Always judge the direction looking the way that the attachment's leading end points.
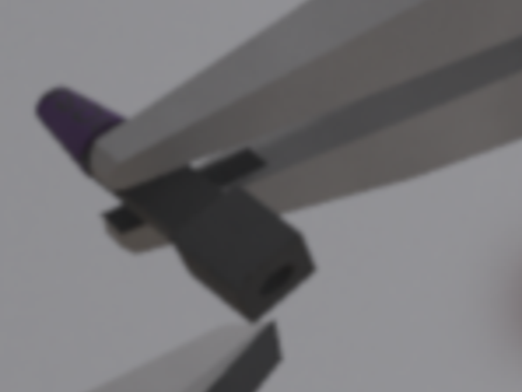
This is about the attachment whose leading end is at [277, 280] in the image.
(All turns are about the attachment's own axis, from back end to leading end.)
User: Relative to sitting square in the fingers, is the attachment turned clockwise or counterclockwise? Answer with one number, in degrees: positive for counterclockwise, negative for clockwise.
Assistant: -14
